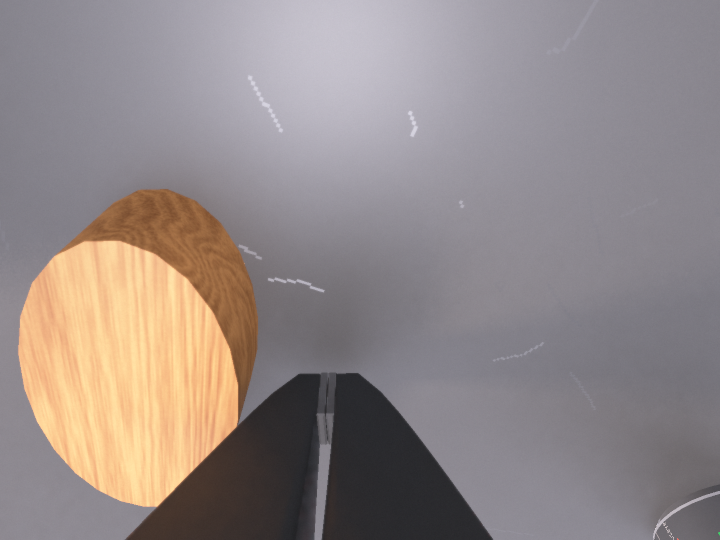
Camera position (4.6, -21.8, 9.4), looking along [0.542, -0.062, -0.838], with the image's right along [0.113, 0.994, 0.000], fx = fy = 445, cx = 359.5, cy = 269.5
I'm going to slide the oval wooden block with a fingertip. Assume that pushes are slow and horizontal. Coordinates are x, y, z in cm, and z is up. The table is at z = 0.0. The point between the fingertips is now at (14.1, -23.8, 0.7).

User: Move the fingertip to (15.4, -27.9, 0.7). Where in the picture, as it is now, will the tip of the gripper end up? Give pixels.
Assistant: (202, 425)

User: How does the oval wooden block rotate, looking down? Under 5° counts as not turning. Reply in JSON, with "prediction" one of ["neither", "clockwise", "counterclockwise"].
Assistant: {"prediction": "clockwise"}
